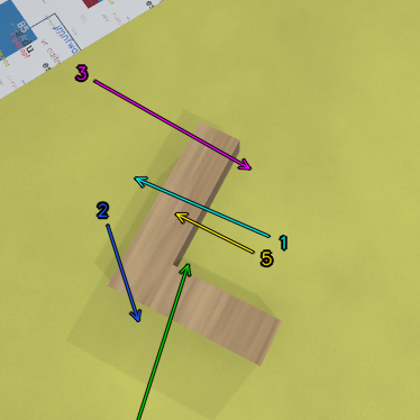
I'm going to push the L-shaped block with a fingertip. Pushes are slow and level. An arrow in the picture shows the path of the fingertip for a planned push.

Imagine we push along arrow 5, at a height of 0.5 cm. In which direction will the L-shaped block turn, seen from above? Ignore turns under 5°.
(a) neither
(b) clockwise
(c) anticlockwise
c
